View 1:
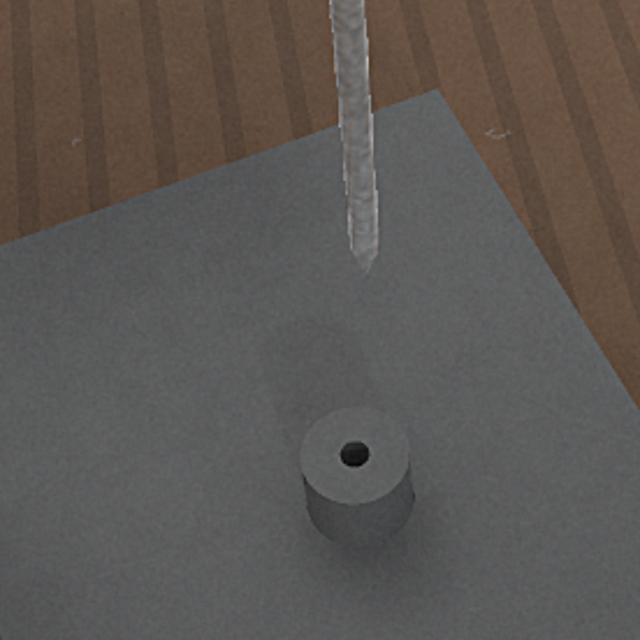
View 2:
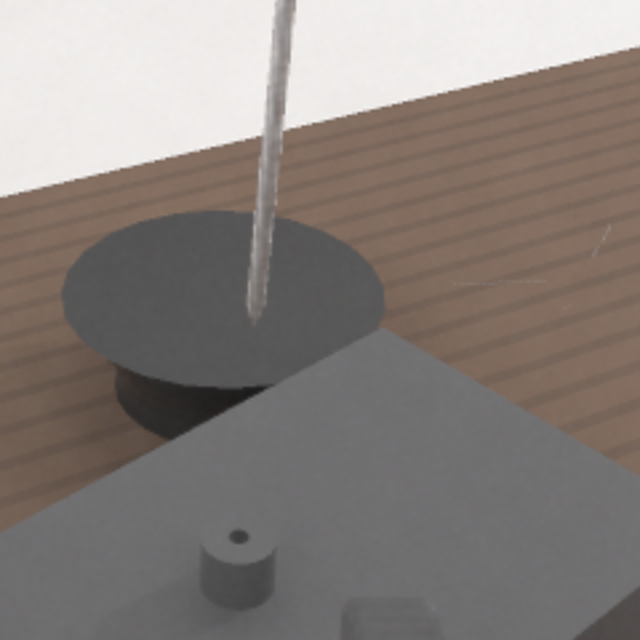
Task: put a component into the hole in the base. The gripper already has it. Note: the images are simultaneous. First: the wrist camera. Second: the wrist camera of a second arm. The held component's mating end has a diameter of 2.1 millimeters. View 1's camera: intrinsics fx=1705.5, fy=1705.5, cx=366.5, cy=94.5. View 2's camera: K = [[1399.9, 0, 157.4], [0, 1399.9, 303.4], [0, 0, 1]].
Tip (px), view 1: (366, 270)
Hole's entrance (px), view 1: (354, 454)
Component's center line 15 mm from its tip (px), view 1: (357, 148)
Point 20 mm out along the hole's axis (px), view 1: (339, 323)
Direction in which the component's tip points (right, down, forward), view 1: [0.04, 0.62, 0.78]
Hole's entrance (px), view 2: (238, 536)
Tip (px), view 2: (253, 326)
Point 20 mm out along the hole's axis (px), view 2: (243, 409)
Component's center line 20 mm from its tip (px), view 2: (269, 168)
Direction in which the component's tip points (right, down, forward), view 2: [-0.05, 0.85, 0.52]
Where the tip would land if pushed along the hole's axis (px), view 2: (246, 519)
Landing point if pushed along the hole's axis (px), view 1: (385, 473)
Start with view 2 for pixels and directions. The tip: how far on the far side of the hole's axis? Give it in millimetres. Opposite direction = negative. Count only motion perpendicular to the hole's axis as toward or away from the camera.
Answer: 3
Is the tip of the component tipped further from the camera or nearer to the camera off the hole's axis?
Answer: Nearer
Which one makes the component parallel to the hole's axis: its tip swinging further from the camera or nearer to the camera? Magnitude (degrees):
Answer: 2 degrees further
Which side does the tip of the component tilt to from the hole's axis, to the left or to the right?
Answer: Left
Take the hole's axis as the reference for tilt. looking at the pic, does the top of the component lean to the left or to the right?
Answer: right
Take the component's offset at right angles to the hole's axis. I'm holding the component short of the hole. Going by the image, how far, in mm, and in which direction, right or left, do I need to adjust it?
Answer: 1 mm, left
